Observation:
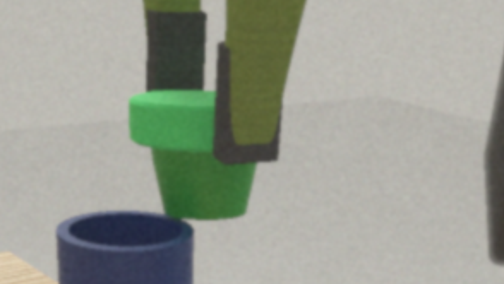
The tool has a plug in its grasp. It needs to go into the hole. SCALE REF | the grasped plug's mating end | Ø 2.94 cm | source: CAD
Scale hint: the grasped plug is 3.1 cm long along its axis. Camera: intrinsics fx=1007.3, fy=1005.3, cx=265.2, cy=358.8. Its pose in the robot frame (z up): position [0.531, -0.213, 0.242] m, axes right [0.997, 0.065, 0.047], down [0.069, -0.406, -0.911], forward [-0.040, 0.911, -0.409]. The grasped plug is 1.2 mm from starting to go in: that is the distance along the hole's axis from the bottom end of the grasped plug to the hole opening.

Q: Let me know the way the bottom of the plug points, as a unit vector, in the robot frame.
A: [0.03, -0.06, -1.00]
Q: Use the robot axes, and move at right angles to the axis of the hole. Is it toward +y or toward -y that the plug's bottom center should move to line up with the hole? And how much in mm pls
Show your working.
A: Move to the right ≈ -21.4 mm, along [0.99, 0.15, 0.00]
Move away from the viewer ≈ -14.5 mm, along [-0.15, 0.99, 0.00]
y: -21.4 × 0.15 + -14.5 × 0.99 = -17.6 mm
Answer: -y, 17.6 mm
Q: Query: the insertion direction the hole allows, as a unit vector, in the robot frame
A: [0.00, 0.00, -1.00]
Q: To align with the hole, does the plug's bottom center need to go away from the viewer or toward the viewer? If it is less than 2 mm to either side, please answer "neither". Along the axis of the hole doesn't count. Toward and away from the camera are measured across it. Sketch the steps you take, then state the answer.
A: Bottom at (205, 211), hole at (125, 229)
Gap along the axis ≈ 1.2 mm
Pushed straight in, it lands at (205, 215)
Its miss has a component of 15.4 px away from the viewer
Scale that way ≈ 1.06 px/mm
Offset = 15.4 / 1.06 = 14.5 mm
Answer: Toward
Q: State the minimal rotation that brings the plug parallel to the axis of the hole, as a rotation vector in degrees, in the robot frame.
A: [4, 2, 0]
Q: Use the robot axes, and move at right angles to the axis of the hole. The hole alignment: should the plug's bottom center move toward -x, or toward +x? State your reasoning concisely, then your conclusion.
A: Move to the right ≈ -21.4 mm, along [0.99, 0.15, 0.00]
Move away from the viewer ≈ -14.5 mm, along [-0.15, 0.99, 0.00]
x: -21.4 × 0.99 + -14.5 × -0.15 = -19.0 mm
Answer: -x
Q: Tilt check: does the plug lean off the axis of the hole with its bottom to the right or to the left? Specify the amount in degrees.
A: Right, 1 degree
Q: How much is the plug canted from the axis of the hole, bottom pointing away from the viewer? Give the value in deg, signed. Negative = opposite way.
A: -4
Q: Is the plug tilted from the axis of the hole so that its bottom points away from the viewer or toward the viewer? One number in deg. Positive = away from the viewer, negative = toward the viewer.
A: -4
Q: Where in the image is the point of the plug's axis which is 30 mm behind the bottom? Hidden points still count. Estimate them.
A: (205, 101)
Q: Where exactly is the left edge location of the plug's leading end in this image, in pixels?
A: (163, 211)
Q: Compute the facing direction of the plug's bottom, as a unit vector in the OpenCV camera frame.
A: [-0.02, 0.94, 0.35]
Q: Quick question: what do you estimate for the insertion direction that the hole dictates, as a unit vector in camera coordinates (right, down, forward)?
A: [-0.05, 0.91, 0.41]
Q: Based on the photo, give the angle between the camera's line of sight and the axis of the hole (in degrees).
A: 73 degrees
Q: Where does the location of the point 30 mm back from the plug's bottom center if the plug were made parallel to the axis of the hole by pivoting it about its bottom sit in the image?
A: (207, 102)
